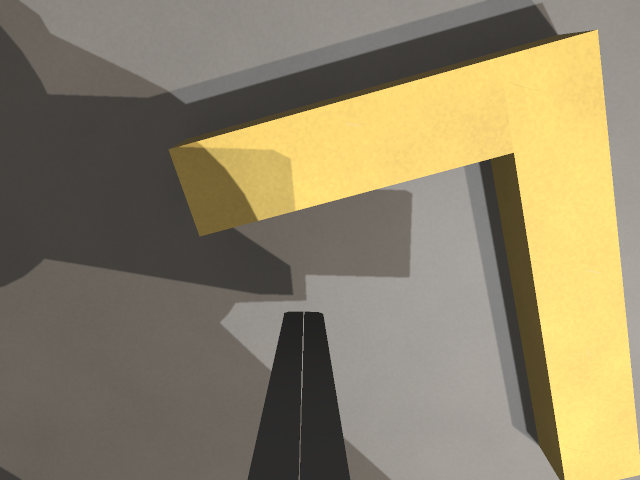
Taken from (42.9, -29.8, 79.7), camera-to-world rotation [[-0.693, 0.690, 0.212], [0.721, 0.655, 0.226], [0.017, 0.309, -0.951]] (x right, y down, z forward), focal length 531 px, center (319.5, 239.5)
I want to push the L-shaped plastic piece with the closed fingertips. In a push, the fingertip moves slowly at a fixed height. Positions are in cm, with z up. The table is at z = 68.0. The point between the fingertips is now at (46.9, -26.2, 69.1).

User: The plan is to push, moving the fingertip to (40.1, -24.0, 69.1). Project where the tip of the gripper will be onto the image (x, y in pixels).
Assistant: (612, 169)

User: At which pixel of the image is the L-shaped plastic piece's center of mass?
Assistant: (481, 230)

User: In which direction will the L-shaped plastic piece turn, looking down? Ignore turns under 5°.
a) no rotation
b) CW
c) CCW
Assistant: a

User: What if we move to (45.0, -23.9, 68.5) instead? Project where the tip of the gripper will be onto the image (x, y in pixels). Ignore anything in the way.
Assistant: (430, 317)

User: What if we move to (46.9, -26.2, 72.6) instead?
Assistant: (300, 420)
